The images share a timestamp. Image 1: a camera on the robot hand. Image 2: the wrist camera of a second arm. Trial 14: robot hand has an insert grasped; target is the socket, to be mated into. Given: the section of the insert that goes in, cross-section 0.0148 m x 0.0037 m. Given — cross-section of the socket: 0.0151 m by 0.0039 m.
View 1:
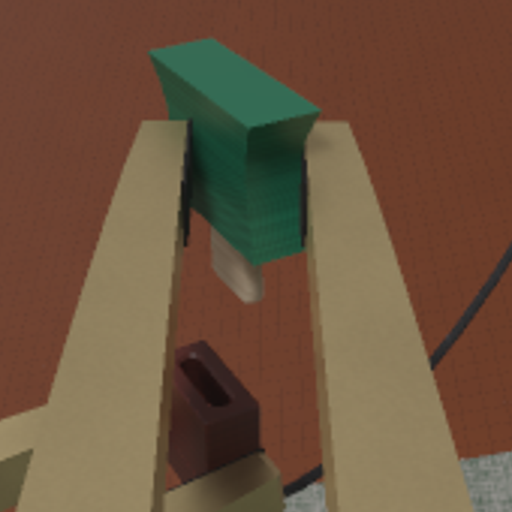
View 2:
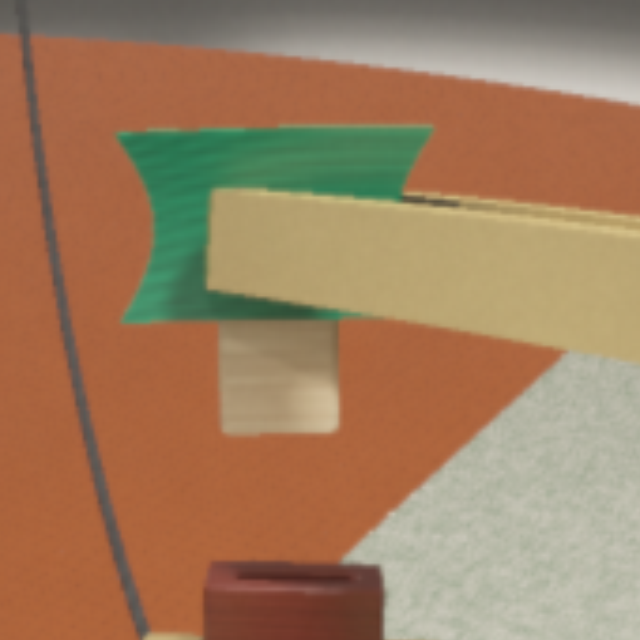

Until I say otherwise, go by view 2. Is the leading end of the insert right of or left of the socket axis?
left
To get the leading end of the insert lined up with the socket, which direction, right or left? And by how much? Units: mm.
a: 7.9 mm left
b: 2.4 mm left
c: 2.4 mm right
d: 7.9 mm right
c
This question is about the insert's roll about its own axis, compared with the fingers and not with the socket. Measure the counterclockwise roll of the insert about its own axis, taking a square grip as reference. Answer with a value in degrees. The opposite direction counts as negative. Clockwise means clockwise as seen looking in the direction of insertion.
27
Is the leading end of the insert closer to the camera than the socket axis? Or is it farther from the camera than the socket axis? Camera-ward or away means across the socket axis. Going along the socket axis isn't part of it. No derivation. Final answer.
farther
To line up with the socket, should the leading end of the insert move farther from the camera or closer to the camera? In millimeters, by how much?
closer, 8.1 mm
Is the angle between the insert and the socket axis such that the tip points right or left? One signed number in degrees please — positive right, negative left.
2
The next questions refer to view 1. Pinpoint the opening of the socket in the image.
[204, 379]
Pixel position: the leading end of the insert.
[237, 283]
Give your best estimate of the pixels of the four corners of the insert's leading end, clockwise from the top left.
[210, 268], [228, 262], [265, 299], [247, 305]
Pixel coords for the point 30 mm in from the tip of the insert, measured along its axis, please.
[230, 123]
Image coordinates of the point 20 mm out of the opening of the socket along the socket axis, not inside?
[200, 284]
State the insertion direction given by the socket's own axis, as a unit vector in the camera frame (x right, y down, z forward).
[-0.01, 0.89, 0.46]
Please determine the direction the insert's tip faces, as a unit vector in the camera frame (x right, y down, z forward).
[0.01, 0.91, 0.42]
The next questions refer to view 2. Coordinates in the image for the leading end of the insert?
[279, 430]
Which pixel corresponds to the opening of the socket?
[295, 574]
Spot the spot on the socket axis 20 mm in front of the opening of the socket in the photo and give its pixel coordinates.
[299, 415]
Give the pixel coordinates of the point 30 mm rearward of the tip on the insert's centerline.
[276, 190]
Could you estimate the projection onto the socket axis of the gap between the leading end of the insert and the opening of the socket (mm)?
16.2 mm
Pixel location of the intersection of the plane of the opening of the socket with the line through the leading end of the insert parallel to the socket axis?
[276, 553]
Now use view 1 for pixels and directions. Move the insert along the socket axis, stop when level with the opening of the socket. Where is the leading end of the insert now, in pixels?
[239, 358]
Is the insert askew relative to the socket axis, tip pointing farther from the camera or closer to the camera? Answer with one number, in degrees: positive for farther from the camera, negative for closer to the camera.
-2
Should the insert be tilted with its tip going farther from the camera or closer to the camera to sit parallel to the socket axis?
farther
